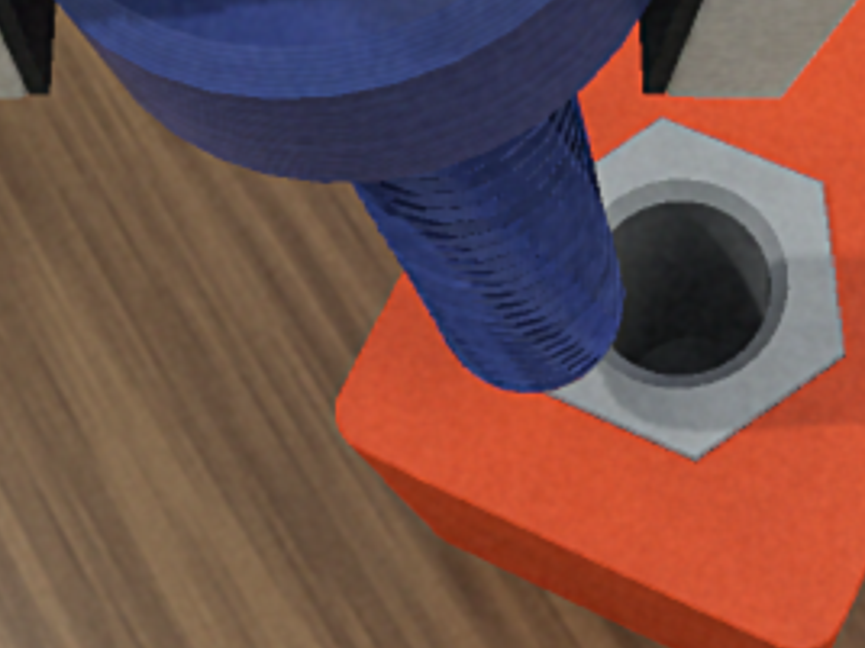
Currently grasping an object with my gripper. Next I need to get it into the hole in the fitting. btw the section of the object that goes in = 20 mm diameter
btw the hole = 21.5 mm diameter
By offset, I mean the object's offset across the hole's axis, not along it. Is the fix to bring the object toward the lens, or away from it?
Away from the lens, 5 mm.

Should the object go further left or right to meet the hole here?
right

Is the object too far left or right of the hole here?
left

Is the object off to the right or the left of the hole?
It's off to the left.
